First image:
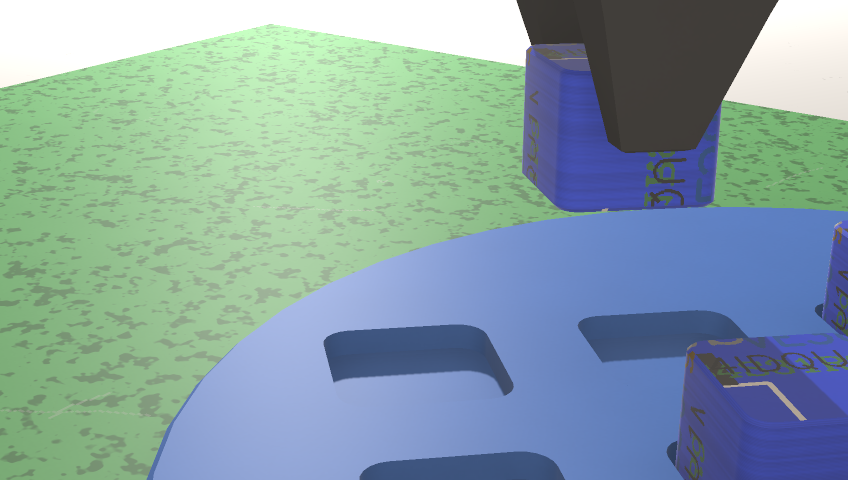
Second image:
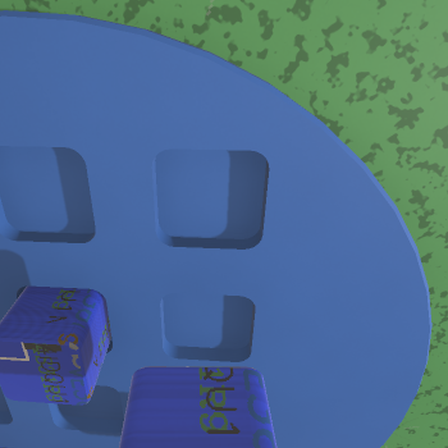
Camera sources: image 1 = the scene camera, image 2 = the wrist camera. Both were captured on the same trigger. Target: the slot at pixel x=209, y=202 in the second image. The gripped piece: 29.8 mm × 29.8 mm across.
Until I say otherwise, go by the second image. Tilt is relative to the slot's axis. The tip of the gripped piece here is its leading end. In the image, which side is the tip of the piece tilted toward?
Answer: Left
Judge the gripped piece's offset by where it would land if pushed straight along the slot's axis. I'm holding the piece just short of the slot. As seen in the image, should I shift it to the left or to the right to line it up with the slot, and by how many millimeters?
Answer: To the right, 1 mm
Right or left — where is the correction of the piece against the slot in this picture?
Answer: Right
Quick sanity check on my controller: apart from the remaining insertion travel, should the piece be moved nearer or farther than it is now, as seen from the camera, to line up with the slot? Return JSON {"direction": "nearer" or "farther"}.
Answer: {"direction": "nearer"}
